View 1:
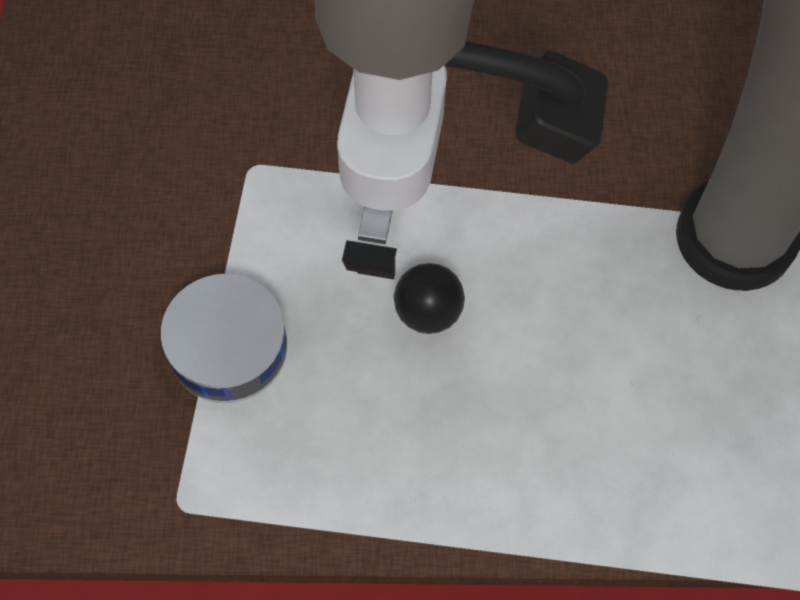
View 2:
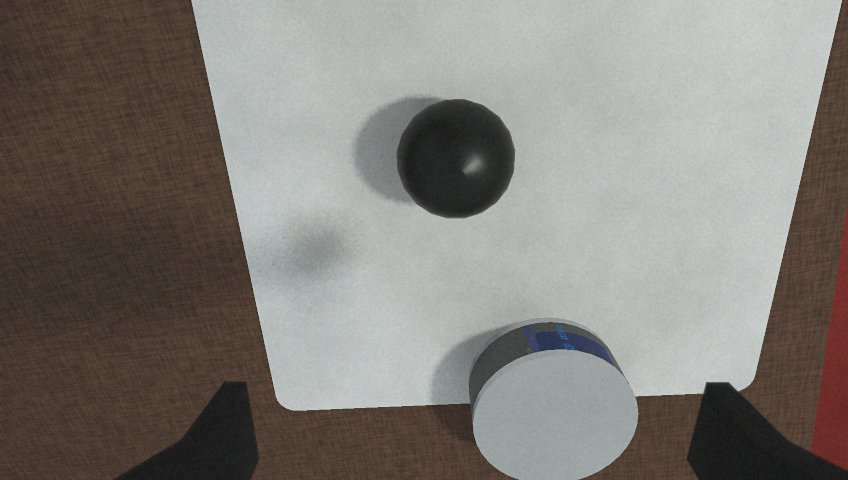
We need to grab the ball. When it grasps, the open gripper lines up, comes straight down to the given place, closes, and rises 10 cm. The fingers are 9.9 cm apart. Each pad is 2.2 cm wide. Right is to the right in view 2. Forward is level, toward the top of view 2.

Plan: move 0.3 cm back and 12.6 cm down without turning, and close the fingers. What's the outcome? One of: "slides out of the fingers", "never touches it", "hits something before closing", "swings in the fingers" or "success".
slides out of the fingers
